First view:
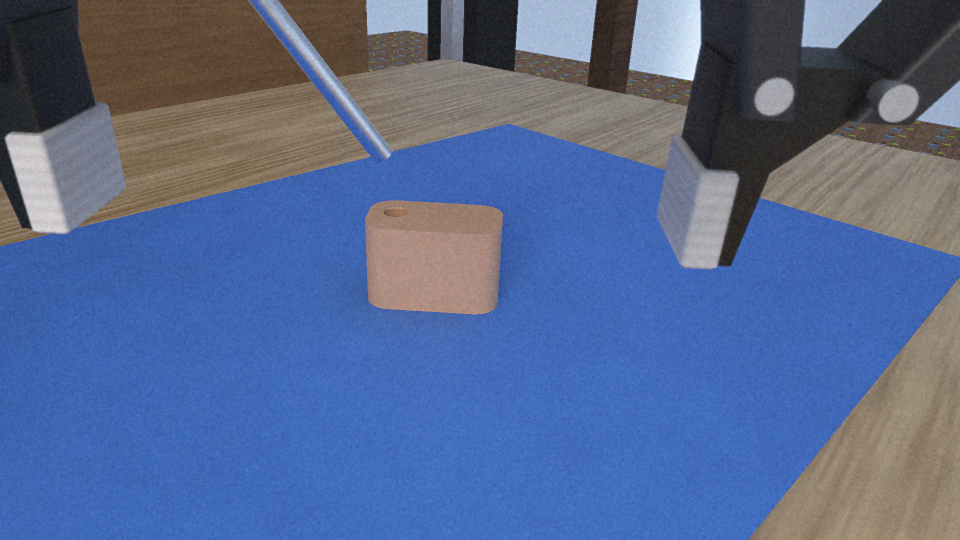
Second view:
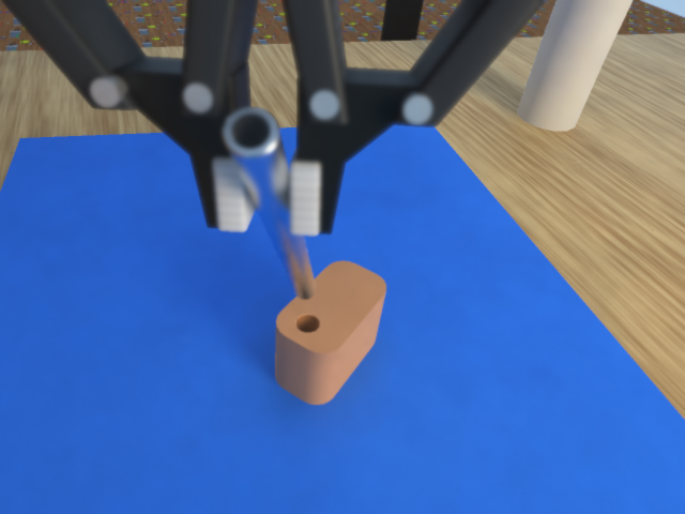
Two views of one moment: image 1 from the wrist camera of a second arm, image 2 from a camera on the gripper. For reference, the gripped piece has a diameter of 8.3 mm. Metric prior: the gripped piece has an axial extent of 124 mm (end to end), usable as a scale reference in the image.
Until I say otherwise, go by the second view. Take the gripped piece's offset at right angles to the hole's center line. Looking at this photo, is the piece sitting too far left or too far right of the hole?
It's sitting too far left.

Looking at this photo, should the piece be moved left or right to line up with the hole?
It should be moved right.

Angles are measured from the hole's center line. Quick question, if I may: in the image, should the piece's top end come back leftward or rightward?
It should come back 4.2° rightward.

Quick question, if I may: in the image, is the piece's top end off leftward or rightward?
It is off 4.2° leftward.

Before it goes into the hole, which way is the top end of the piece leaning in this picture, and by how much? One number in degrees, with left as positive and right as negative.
4.2°

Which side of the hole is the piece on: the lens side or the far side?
the lens side

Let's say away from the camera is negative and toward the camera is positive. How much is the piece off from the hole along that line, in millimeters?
+3.8 mm

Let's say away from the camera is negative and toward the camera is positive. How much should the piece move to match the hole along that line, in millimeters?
-3.8 mm

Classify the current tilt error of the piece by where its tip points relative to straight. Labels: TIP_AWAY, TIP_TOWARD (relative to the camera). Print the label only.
TIP_AWAY

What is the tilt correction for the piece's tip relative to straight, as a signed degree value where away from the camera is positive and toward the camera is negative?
-34.5°
